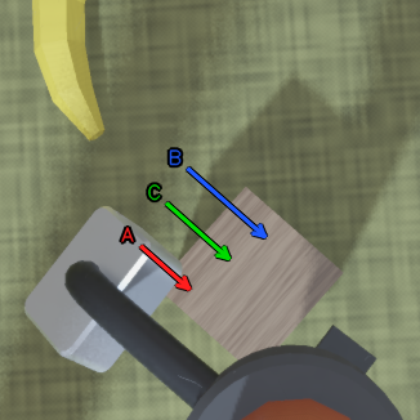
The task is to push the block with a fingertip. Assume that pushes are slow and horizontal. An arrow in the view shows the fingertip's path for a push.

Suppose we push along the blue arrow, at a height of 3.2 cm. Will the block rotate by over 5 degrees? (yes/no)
yes
